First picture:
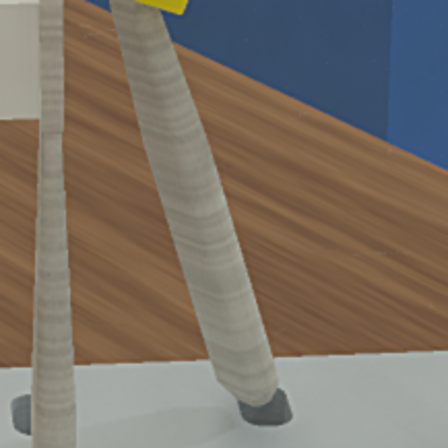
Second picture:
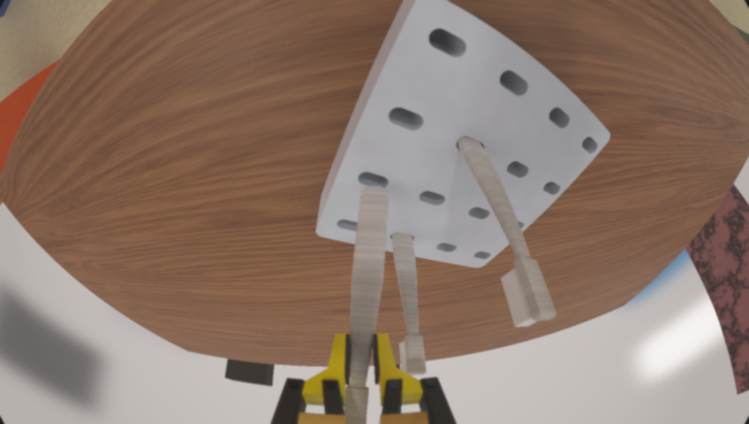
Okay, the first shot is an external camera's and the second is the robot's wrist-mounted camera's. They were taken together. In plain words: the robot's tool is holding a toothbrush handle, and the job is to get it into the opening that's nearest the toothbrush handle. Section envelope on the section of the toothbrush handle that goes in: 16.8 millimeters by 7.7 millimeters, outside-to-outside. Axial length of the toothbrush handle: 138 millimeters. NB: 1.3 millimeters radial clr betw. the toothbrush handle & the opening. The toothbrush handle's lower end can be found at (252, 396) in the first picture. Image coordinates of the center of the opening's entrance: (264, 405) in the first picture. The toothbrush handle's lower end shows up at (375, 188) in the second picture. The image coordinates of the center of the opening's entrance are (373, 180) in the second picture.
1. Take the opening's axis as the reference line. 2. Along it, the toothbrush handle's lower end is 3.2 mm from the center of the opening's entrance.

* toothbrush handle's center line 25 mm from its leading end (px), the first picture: (219, 286)
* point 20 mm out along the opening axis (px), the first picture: (266, 313)
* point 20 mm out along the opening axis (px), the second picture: (374, 203)
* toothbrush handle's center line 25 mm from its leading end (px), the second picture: (372, 224)
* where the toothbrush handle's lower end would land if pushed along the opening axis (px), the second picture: (375, 184)
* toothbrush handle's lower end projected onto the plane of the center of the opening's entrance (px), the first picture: (252, 410)
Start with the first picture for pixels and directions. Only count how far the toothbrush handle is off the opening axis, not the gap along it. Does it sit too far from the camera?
No.
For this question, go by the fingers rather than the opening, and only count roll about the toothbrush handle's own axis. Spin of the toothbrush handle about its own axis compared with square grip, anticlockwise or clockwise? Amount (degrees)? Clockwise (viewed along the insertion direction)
anticlockwise, 8°
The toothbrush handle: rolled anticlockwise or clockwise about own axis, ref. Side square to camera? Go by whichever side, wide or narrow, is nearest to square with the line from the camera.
anticlockwise
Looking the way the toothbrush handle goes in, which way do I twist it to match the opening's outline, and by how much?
Clockwise, 28°
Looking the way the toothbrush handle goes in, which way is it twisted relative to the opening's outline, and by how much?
Counterclockwise, 28°
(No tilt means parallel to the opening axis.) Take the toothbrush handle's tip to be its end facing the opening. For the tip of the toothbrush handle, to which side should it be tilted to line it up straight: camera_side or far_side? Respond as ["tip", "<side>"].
["tip", "camera_side"]
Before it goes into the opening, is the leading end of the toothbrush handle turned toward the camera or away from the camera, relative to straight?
away
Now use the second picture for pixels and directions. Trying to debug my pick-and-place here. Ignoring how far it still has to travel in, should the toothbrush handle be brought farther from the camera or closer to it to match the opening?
Closer
